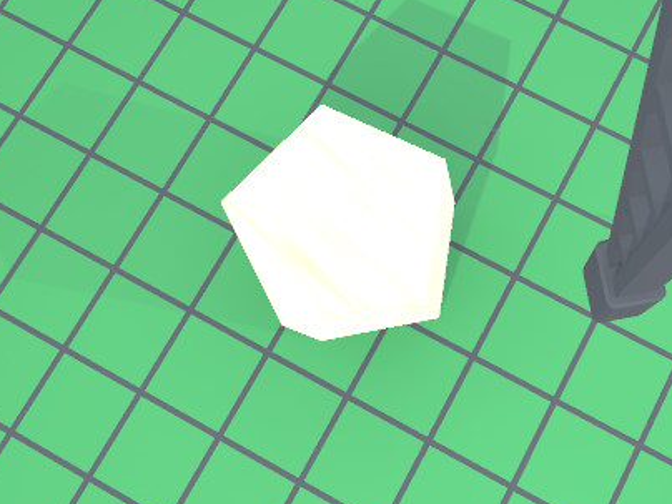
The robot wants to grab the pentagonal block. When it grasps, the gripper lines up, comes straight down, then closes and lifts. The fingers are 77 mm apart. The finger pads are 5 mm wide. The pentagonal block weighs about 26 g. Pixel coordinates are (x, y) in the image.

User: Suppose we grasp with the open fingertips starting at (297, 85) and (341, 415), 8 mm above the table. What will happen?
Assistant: It's held firmly, and lifts cleanly.
